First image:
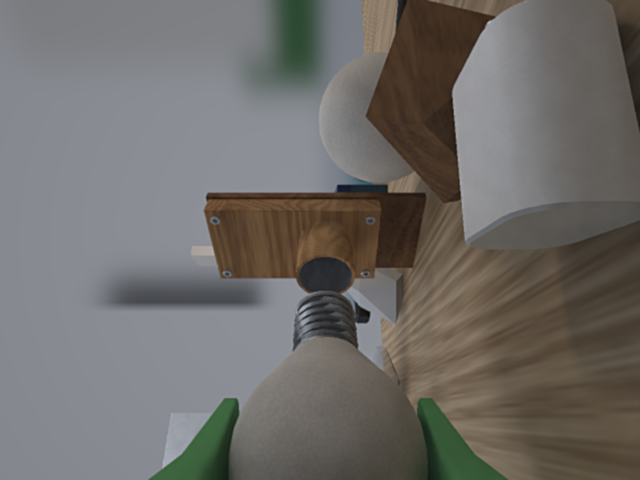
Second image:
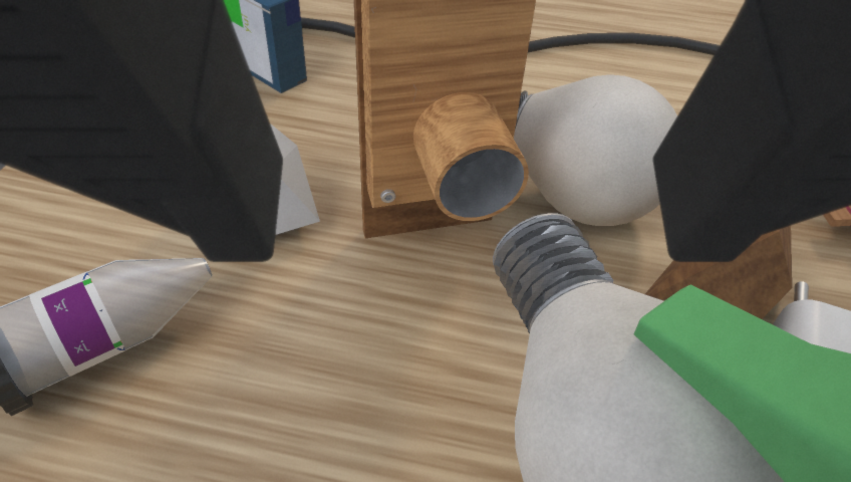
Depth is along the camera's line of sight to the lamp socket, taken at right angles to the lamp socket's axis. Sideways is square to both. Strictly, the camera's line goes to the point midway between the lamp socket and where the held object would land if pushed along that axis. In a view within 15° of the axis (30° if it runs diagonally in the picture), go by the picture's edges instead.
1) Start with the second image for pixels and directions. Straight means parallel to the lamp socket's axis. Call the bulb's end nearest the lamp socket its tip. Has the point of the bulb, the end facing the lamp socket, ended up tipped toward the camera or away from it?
Toward the camera
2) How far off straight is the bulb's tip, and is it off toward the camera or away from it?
3°, toward the camera
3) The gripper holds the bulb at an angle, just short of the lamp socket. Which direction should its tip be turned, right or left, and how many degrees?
Right, 4 degrees
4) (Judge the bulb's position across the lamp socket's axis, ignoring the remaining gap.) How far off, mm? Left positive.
-5.6 mm
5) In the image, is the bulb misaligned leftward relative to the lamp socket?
No
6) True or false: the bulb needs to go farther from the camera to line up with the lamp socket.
False
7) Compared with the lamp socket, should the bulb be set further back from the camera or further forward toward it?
Further forward
